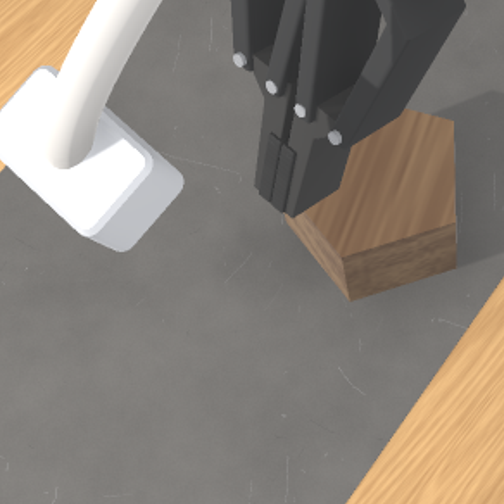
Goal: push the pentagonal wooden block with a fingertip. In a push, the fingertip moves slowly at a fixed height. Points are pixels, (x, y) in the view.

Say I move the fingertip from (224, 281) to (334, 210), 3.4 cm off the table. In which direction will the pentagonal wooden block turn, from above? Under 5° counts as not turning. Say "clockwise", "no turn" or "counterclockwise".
no turn
